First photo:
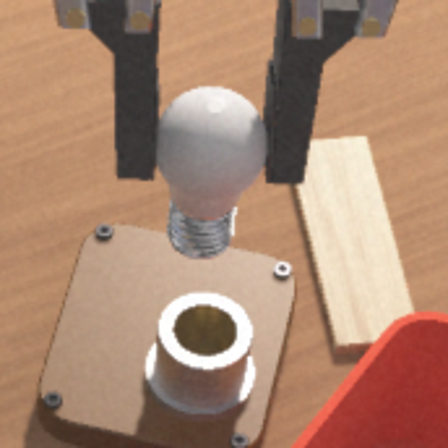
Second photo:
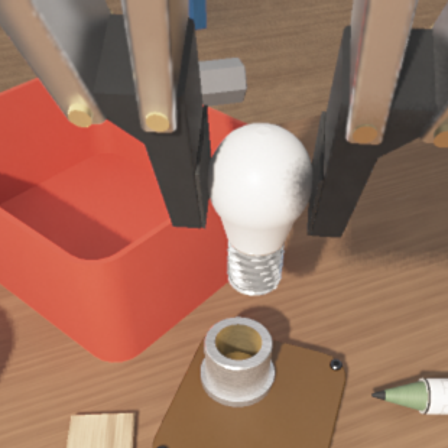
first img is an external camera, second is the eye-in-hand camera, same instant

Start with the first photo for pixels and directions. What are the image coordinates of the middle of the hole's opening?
(205, 330)
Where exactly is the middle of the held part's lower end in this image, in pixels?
(199, 235)
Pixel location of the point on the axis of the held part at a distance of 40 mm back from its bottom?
(212, 131)
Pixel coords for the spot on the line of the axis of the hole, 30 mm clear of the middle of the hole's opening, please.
(214, 259)
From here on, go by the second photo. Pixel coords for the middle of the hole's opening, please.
(238, 341)
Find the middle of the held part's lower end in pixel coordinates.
(253, 278)
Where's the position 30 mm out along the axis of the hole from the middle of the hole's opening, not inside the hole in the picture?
(240, 282)
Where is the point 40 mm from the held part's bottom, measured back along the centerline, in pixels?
(260, 163)
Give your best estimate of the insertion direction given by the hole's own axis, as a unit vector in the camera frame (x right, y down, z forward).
[-0.01, 0.64, 0.77]
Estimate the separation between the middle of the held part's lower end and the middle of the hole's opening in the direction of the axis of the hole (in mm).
35 mm
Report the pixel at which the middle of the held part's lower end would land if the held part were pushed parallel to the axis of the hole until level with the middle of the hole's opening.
(249, 349)
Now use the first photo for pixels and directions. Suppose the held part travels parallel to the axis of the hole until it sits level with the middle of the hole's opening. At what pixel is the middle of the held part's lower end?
(188, 319)
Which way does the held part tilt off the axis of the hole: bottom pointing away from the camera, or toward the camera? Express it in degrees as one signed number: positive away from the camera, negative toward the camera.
0
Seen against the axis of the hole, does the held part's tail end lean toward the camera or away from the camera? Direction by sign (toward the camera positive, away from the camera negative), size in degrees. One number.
0
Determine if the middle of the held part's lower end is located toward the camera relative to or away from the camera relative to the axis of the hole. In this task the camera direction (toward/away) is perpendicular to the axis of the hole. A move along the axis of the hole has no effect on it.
Away
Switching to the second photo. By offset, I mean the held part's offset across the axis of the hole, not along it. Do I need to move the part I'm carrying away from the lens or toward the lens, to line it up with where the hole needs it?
I need to move it away from the lens.
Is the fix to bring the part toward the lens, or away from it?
Away from the lens, 3 mm.
